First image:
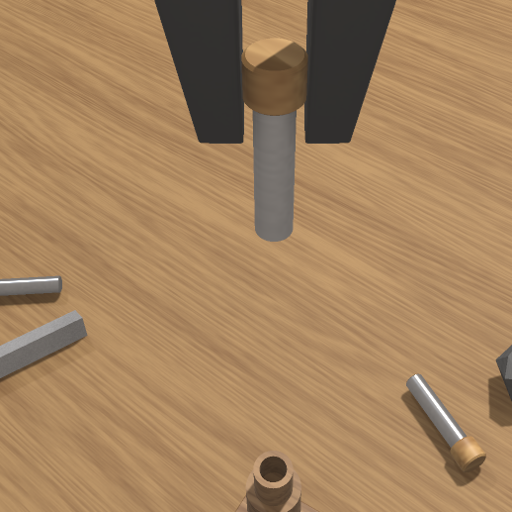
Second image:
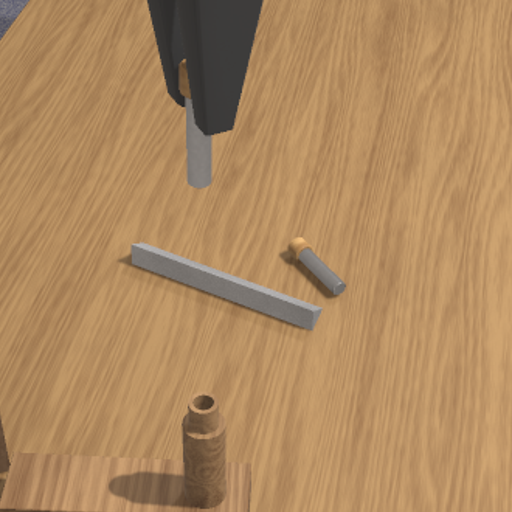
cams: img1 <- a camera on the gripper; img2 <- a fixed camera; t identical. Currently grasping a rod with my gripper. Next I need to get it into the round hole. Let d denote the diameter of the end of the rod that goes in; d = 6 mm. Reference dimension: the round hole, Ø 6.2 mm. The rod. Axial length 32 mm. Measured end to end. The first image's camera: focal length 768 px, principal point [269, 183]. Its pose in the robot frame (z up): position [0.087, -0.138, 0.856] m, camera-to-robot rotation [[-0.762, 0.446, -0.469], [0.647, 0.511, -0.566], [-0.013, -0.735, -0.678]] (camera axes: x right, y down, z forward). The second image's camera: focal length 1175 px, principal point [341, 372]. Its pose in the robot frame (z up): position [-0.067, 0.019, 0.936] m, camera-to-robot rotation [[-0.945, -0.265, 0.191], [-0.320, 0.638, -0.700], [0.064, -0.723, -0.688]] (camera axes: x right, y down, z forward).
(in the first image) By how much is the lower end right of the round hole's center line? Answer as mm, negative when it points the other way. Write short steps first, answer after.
Lower end at [273, 229], round hole at [273, 469]
Gap along the axis ≈ 77.6 mm
Pushed straight in, it lands at [277, 469]
Its miss has a component of 3.8 px right
Scale that way ≈ 4.44 px/mm
Offset = 3.8 / 4.44 = 0.9 mm
So: 0.9
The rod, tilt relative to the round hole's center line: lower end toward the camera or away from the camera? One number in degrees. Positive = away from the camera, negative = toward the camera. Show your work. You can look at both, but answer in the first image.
If it were straight, the rod would be seen about 44° from end-on
It's seen about 44° from end-on
Its rear end leans 44 - 44 = 0°
So: 0
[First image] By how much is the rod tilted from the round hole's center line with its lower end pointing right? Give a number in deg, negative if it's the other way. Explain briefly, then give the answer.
Lower end at [273, 229]
30 mm back along its center line: [274, 67]
If it were straight, that would be at [271, 68]
The difference has a component of 2.9 px right
At about 7.69 px/mm, that's 2.9 / 7.69 = 0.4 mm
Its rear end leans asin(0.4 / 30) = 1° that way, so its lower end points left
So: -1
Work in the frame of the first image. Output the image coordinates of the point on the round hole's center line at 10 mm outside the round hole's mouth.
[272, 446]
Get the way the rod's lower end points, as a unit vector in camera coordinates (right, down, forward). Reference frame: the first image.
[0.00, 0.74, 0.67]
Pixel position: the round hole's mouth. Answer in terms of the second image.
[203, 402]
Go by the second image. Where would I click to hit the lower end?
[199, 182]
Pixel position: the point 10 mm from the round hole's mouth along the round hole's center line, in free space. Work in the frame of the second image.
[202, 377]
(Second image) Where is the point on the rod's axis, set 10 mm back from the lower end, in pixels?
[199, 147]
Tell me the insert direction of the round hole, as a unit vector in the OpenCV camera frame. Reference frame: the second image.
[-0.06, 0.72, 0.69]
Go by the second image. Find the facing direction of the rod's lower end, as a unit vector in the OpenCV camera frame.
[-0.07, 0.72, 0.69]
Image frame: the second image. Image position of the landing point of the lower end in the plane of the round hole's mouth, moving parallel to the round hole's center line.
[204, 404]
